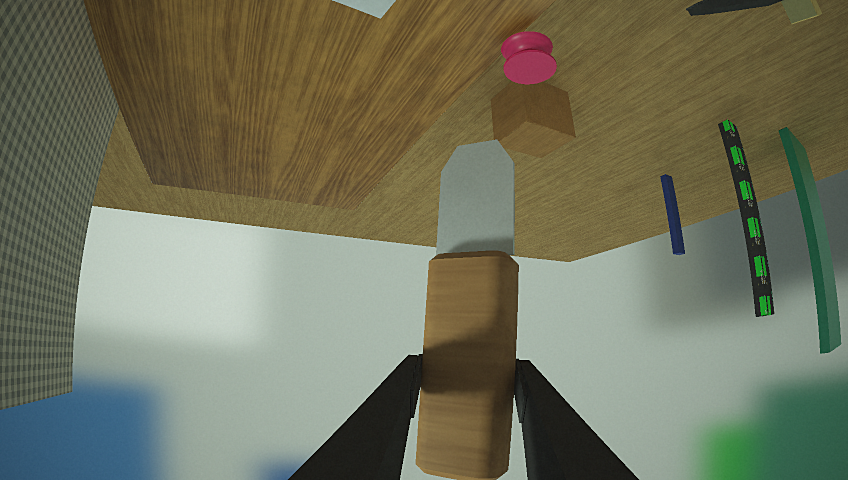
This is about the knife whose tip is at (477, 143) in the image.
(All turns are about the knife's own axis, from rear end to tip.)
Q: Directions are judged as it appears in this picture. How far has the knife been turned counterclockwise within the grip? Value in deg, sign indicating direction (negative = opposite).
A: 24.2
